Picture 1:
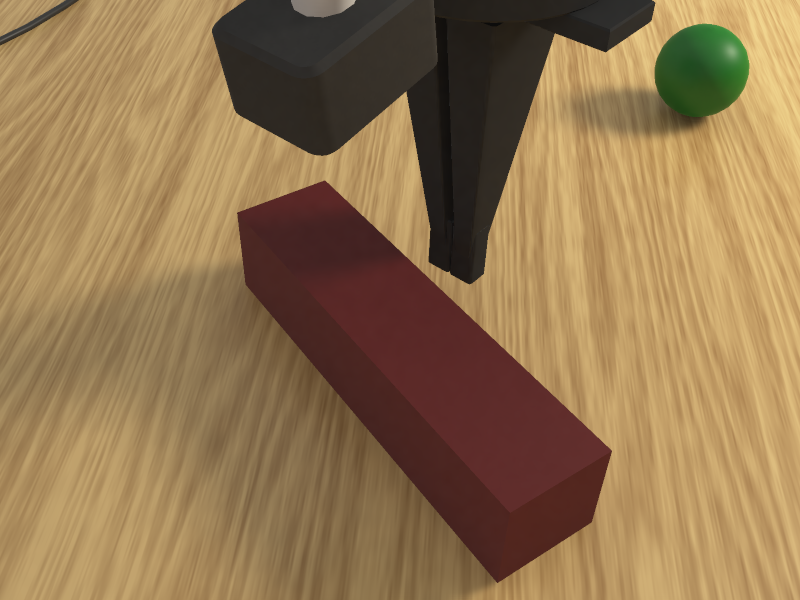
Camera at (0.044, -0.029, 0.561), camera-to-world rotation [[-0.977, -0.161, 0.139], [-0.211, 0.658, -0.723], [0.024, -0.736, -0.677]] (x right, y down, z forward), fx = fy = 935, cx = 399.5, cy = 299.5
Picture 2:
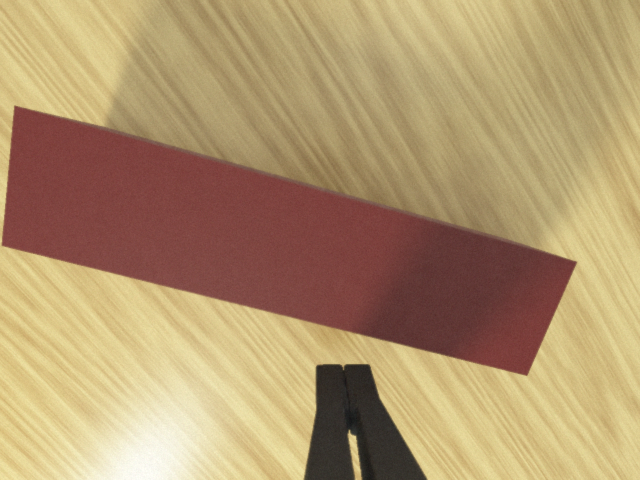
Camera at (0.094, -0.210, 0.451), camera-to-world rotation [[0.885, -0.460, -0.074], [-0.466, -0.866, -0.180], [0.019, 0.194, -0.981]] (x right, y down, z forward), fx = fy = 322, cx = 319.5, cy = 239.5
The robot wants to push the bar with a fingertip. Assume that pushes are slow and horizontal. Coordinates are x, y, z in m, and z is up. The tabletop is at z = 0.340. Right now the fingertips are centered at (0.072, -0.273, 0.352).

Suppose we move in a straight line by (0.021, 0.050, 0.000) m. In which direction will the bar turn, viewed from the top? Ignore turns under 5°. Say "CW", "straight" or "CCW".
CCW
